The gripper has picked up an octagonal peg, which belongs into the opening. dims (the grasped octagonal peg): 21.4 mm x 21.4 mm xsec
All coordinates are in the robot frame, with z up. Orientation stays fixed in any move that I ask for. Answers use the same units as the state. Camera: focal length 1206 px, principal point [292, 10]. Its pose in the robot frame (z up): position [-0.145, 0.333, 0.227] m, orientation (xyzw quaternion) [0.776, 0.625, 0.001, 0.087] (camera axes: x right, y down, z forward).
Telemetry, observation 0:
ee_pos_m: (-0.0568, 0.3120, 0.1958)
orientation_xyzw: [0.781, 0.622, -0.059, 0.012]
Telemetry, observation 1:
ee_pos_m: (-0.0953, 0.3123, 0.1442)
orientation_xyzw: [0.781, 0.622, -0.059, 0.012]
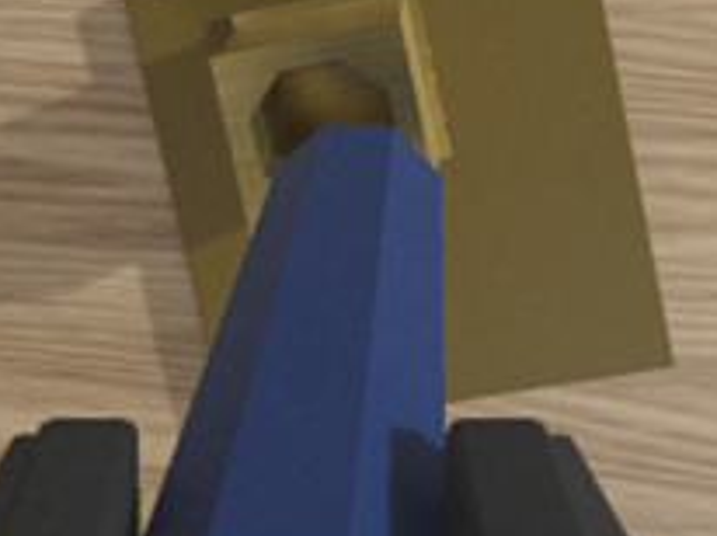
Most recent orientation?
[0.781, 0.622, -0.059, 0.012]

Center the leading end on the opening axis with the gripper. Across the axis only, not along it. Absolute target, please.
(-0.0991, 0.3064, 0.1442)

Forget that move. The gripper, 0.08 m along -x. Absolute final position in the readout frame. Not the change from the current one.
(-0.1753, 0.3123, 0.1442)

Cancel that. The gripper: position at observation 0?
(-0.0568, 0.3120, 0.1958)
